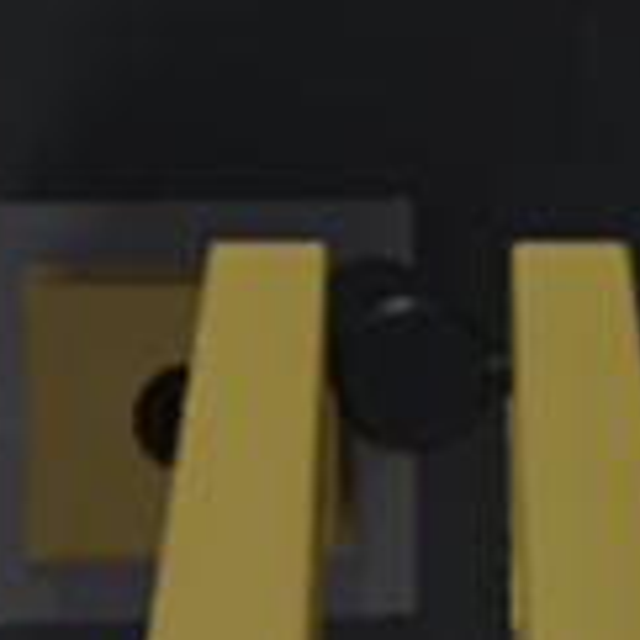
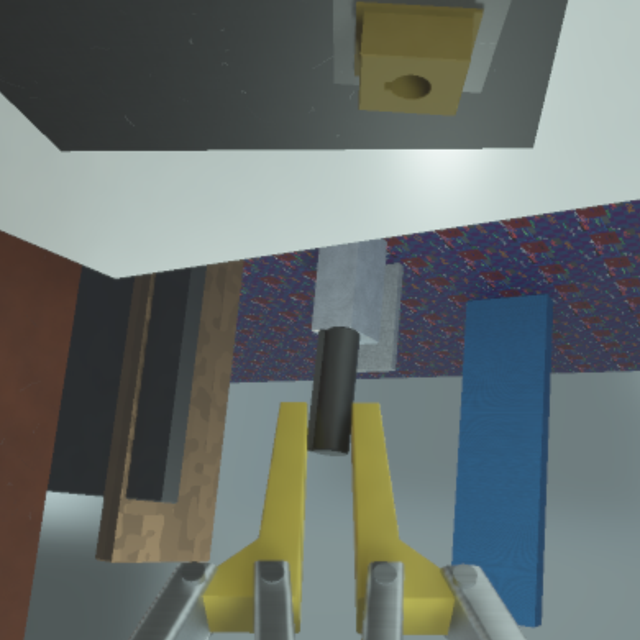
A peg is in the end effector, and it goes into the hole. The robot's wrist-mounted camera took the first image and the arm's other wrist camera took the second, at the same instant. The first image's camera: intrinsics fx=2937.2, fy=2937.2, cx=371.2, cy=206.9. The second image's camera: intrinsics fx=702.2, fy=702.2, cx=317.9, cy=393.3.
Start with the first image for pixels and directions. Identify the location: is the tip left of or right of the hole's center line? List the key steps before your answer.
Tip at (371, 322), hole at (190, 419)
Gap along the axis ≈ 63.3 mm
Pushed straight in, it lands at (324, 298)
Its miss has a component of 133.7 px right
Scale that way ≈ 11.1 px/mm
Offset = 133.7 / 11.1 = 12.0 mm
=> Right

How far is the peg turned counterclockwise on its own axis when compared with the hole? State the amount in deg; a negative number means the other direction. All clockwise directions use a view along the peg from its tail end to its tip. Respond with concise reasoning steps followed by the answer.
Across its tip, its midline runs from (300, 322) to (441, 322)
Matched to the hole, that would run from (300, 323) to (441, 321)
So it's rolled about 1° clockwise
=> -1

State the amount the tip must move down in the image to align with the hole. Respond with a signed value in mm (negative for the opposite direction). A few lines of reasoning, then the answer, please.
Tip at (371, 322), hole at (190, 419)
Gap along the axis ≈ 63.3 mm
Pushed straight in, it lands at (324, 298)
Its miss has a component of 120.9 px up in the image
Scale that way ≈ 11.09 px/mm
Offset = 120.9 / 11.09 = 10.9 mm
=> 10.9

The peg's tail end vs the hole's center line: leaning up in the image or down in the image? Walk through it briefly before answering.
Tip at (371, 322)
30 mm back along its center line: (411, 374)
If it were straight, that would be at (405, 339)
The difference has a component of 34.8 px down in the image
At about 17.06 px/mm, that's 34.8 / 17.06 = 2.0 mm
Its tail end leans asin(2.0 / 30) = 4° that way, so its tip points up in the image
=> Down
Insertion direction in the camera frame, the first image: [-0.07, 0.00, 1.00]
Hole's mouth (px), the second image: (410, 87)
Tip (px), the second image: (342, 331)
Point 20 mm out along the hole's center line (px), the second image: (405, 159)
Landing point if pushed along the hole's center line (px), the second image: (362, 108)

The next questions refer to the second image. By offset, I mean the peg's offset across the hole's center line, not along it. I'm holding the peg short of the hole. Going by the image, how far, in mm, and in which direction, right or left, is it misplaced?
12.3 mm, left

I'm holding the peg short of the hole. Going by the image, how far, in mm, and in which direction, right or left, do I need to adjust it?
12.3 mm, right
